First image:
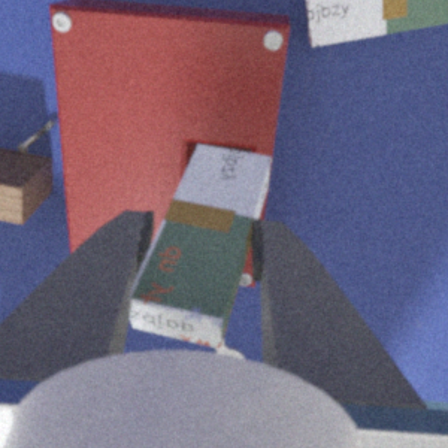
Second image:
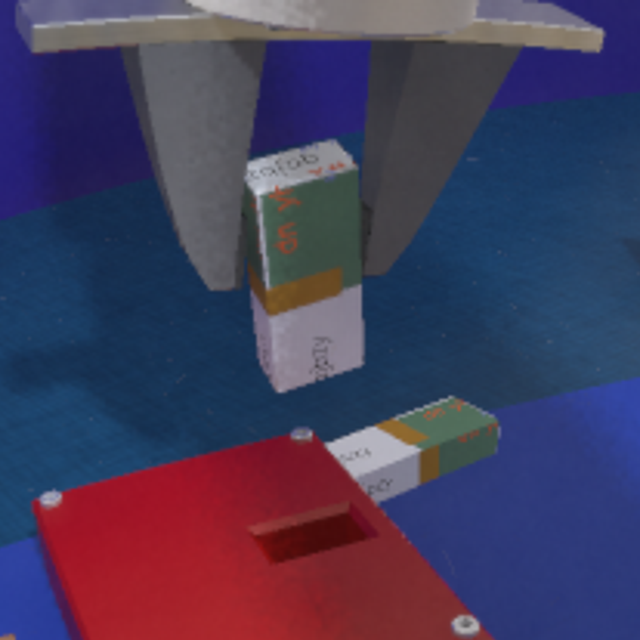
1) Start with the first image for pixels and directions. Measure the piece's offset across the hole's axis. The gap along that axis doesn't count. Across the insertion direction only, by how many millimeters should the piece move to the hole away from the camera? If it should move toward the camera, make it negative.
+18 mm
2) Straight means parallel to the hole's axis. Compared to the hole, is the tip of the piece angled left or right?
Right.
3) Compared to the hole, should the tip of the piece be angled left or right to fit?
Left.
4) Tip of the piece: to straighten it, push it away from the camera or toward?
Away
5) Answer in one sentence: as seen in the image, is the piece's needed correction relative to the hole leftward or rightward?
Its needed correction is leftward.
